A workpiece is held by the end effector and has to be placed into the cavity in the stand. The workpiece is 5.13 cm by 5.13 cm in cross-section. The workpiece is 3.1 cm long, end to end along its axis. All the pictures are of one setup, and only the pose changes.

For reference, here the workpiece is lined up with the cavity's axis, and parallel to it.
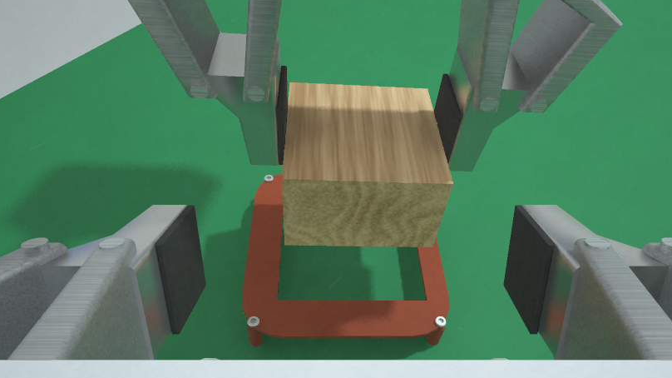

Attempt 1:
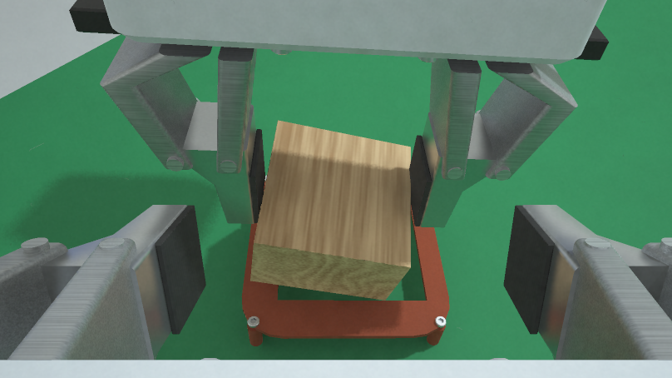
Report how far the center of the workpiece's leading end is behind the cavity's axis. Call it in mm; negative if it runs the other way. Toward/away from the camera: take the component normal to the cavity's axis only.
-4.5
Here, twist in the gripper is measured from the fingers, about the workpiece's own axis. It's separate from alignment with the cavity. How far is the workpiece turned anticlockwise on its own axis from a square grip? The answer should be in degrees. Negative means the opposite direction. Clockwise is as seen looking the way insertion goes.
-5
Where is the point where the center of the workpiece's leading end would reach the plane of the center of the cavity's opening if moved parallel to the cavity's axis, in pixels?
(324, 247)

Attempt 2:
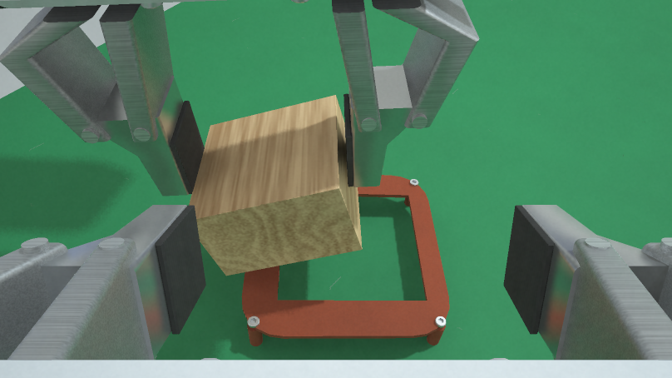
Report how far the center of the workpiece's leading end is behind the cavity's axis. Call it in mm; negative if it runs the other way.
-0.3
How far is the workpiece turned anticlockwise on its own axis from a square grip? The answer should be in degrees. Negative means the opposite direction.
0
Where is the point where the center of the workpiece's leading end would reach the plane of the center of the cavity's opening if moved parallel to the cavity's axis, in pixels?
(295, 239)

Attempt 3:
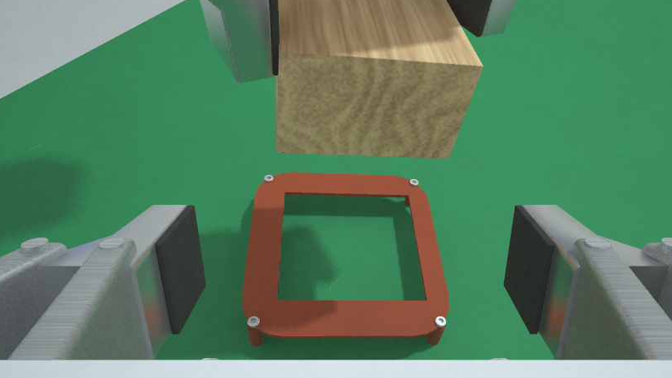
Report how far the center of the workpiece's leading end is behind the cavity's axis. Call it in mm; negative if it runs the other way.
3.3
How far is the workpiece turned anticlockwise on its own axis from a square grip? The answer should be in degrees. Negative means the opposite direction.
-21
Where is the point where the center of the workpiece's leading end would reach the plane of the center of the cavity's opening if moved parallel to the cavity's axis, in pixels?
(342, 235)

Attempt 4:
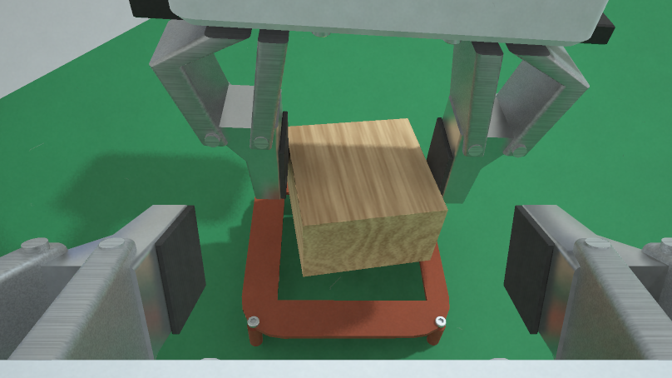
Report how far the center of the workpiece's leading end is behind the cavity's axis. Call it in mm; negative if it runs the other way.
6.8
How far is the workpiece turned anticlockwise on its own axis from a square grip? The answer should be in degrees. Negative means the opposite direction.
9
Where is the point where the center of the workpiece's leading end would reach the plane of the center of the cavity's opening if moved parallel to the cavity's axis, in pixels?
(353, 230)

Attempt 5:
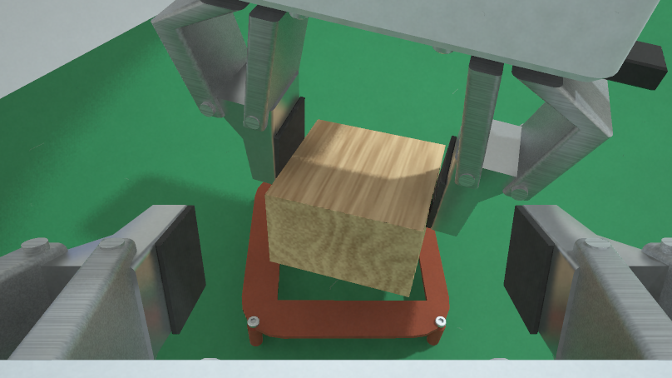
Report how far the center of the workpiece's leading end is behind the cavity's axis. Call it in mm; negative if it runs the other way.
-7.4
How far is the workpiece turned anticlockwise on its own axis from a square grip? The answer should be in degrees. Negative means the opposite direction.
0
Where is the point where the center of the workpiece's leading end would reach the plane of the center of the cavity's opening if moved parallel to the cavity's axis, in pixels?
(353, 256)

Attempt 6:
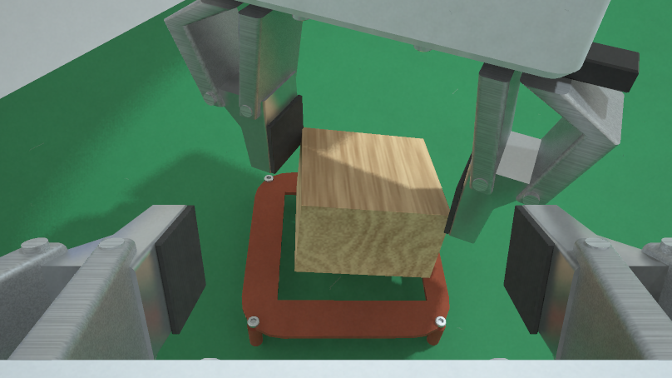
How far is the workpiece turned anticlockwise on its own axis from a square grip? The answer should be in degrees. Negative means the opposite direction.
28
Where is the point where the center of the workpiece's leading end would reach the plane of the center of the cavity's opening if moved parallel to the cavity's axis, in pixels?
(356, 242)

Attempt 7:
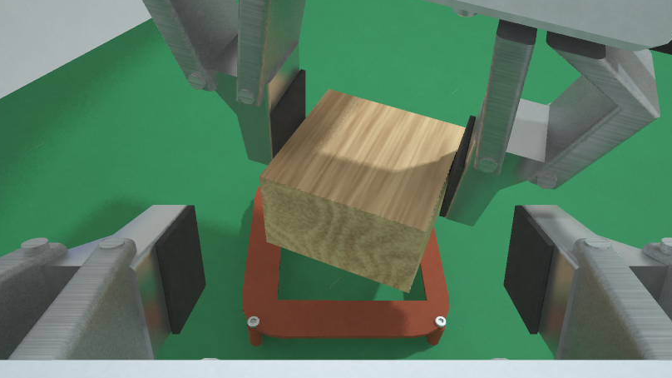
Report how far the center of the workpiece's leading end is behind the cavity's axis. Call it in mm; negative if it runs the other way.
-10.2
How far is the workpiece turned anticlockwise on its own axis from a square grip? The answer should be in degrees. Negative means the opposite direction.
-4
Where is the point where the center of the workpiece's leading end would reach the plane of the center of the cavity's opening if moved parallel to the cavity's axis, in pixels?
(355, 261)
